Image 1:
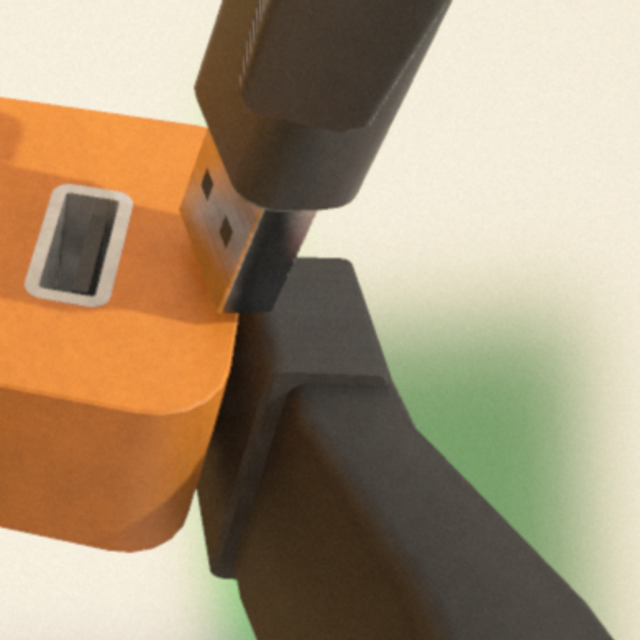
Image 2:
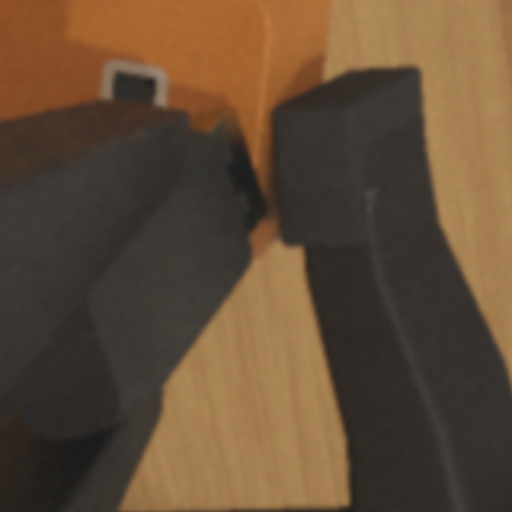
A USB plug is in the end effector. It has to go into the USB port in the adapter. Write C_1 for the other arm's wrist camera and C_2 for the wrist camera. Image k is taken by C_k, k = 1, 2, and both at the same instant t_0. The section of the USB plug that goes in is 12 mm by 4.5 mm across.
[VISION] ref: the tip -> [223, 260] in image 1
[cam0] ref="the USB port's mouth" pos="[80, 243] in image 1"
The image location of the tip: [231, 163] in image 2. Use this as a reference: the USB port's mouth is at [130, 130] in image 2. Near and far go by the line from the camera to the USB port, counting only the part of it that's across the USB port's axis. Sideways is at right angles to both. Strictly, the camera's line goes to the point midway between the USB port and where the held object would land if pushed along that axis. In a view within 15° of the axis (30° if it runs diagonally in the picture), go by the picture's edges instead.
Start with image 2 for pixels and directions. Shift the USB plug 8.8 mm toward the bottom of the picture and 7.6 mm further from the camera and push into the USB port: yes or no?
No. That move goes the wrong way. Tilt the USB plug's back end 4° toward the top of the picture and 4° further from the camera, pivoting on its tip. Roll it 23° clockwise, as seen from its back end. Move the USB plug 8.8 mm toward the top of the picture and 7.6 mm further from the camera. Then guide it straight in.
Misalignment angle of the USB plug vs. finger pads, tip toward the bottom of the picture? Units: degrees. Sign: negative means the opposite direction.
0
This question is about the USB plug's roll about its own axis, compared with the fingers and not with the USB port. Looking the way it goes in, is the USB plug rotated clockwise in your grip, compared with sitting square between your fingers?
No
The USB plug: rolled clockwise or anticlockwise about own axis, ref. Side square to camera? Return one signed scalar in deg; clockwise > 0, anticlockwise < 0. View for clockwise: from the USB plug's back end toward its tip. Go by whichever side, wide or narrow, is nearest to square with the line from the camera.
+34
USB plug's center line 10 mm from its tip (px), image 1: [262, 163]
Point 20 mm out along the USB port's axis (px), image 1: [107, 33]
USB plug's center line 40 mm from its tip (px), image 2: [68, 344]
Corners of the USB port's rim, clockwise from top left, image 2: [113, 69], [157, 77], [147, 189], [104, 181]
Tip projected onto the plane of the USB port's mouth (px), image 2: [238, 158]
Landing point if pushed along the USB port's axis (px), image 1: [219, 274]
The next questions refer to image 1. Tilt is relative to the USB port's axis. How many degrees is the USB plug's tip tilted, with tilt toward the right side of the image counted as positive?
-6°
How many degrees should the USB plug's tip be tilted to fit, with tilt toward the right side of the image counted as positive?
6°
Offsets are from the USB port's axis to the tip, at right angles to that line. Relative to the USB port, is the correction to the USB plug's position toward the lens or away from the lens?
Away from the lens
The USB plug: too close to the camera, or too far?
Too close
